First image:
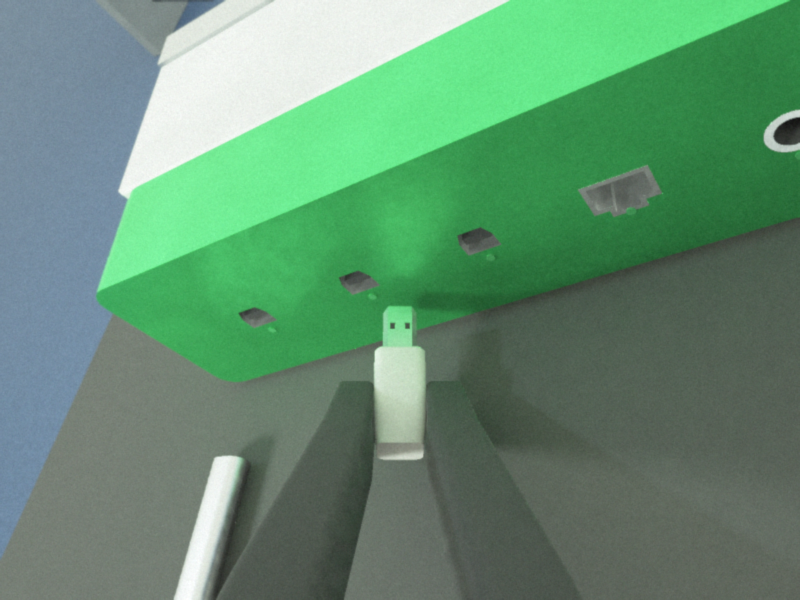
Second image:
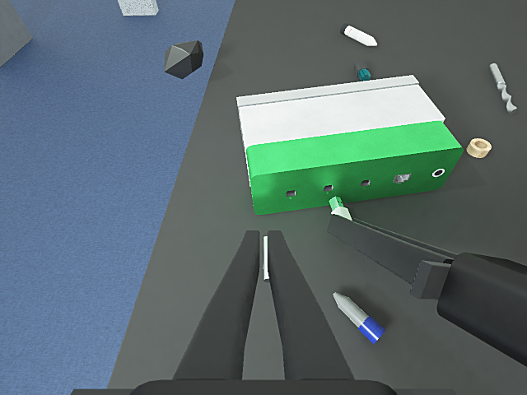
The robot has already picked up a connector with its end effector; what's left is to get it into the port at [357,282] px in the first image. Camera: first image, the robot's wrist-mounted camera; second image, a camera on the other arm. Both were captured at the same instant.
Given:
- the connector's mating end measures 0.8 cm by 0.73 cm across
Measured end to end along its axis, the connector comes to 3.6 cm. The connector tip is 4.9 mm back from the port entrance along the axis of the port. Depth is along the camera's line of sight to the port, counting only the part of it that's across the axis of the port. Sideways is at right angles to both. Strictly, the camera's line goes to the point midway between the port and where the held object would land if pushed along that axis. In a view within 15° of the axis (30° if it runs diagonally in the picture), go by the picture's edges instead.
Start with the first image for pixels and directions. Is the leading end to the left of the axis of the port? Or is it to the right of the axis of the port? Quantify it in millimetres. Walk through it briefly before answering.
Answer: Leading end at (399, 313), port at (357, 282)
Gap along the axis ≈ 4.9 mm
Pushed straight in, it lands at (401, 297)
Its miss has a component of 44.7 px right
Scale that way ≈ 4.09 px/mm
Offset = 44.7 / 4.09 = 10.9 mm
So: right, 10.9 mm

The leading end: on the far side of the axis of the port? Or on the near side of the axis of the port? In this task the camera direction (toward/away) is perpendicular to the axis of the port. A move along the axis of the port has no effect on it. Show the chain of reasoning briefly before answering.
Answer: The first image: leading end at (399, 313), port at (357, 282)
The second image: leading end at (334, 199), port at (328, 188)
Let g be the gap along the axis, d the offset away from the first image's camera, and s the offset to the right in the first image
s ≈ 10.9 mm
In the first image it looks 6.6 mm out along the axis: 0.81 g + 0.58 d - 0.02 s = 6.6
In the second image it looks 2.3 mm across the axis (right is positive): -0.81 d + 0.58 s = 2.3
Solving: g = 4.9 mm, d = 5.0 mm
So: far side

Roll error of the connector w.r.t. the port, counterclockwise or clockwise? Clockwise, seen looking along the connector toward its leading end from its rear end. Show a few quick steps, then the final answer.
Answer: Across its leading end, its midline runs from (383, 313) to (416, 313)
Matched to the port, that would run from (386, 318) to (413, 309)
So it's rolled about 33° clockwise
So: clockwise
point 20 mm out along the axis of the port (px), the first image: (350, 353)
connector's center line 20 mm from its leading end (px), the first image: (399, 387)
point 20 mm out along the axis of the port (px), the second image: (334, 206)
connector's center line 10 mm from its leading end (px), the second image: (338, 208)
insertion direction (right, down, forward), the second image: [-0.13, -0.77, 0.62]
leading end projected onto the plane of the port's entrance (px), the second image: (333, 194)
